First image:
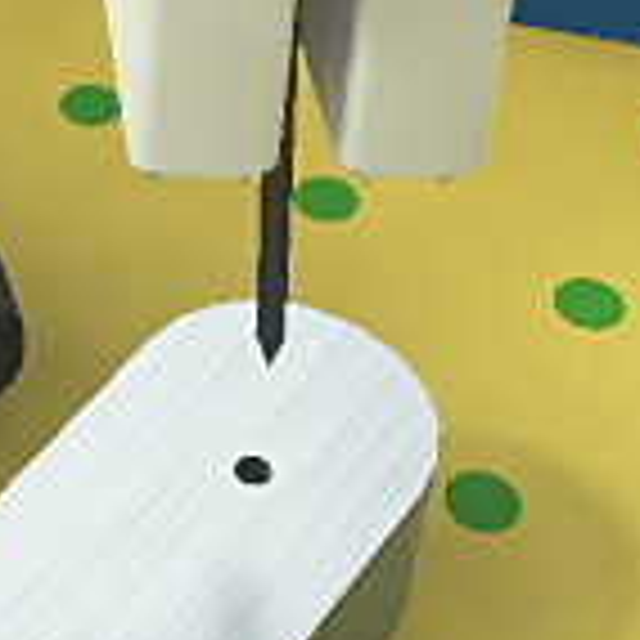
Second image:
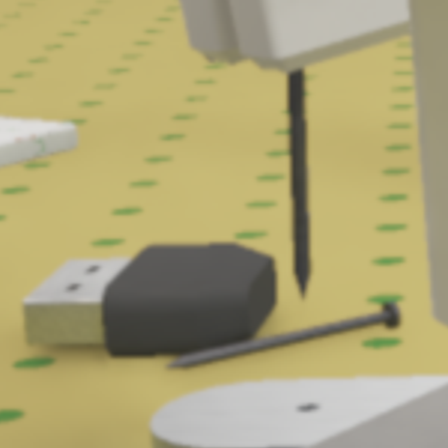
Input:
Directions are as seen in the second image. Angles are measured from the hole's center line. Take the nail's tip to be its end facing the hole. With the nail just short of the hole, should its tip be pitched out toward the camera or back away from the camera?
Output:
Out toward the camera
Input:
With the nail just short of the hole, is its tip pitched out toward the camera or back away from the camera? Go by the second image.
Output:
Back away from the camera
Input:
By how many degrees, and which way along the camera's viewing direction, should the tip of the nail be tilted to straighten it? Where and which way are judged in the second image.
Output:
3° toward the camera
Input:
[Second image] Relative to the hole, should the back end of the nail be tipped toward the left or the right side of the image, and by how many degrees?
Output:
Toward the left side, 2 degrees
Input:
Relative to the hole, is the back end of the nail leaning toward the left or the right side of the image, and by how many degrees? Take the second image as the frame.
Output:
Toward the right side, 2 degrees
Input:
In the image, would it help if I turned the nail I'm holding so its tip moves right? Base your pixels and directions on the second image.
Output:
Yes
